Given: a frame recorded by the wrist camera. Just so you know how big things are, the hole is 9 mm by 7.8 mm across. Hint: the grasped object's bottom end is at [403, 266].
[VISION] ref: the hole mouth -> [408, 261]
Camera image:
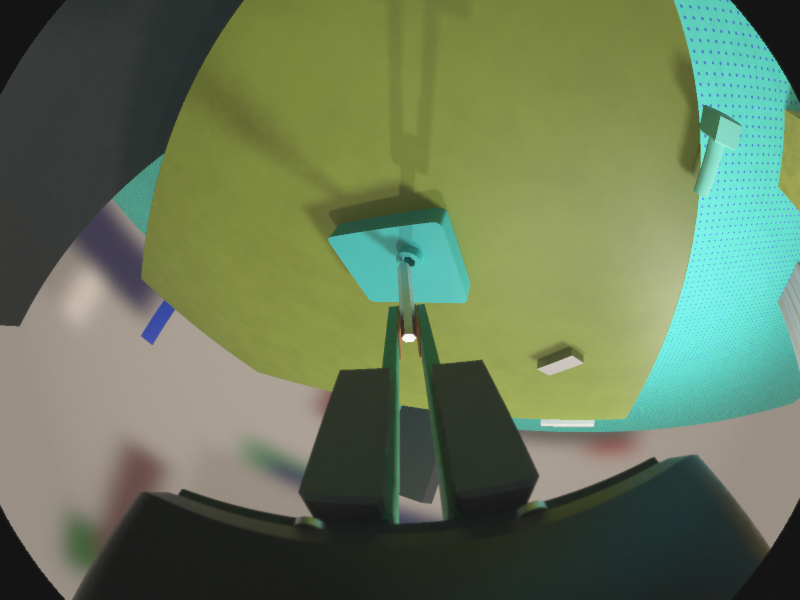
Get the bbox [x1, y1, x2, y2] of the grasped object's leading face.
[398, 262, 409, 270]

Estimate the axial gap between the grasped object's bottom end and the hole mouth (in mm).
3 mm

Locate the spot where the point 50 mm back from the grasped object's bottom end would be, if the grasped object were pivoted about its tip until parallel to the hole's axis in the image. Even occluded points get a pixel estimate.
[376, 331]

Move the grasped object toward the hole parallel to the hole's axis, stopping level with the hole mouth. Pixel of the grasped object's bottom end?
[405, 263]

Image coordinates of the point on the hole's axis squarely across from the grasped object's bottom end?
[407, 265]

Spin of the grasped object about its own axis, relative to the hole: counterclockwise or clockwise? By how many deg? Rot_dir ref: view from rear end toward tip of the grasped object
Hard to tell from this view: somewhere between 28° clockwise and 0°. I'd look again from closer, or from another side.

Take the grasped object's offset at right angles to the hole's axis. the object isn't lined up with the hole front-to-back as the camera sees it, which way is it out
back, away from the camera

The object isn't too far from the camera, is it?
Yes, it is.

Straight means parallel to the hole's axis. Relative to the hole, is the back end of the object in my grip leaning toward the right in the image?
Yes

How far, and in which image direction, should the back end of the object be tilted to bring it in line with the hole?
16° to the left

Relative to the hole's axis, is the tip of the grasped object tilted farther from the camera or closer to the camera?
Farther
